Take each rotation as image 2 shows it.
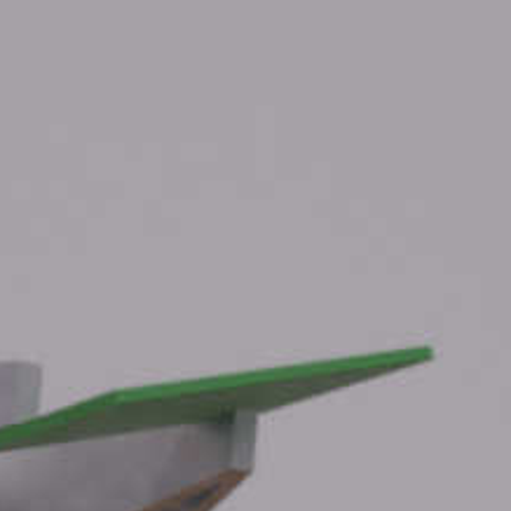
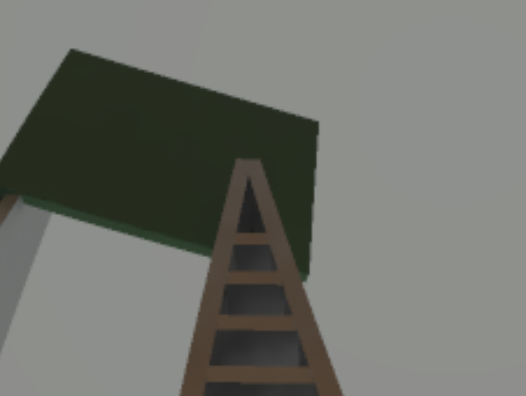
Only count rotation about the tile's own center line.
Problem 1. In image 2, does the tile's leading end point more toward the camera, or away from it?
away

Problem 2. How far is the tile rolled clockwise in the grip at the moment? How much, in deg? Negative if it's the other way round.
18

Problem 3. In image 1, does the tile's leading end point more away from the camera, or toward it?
toward
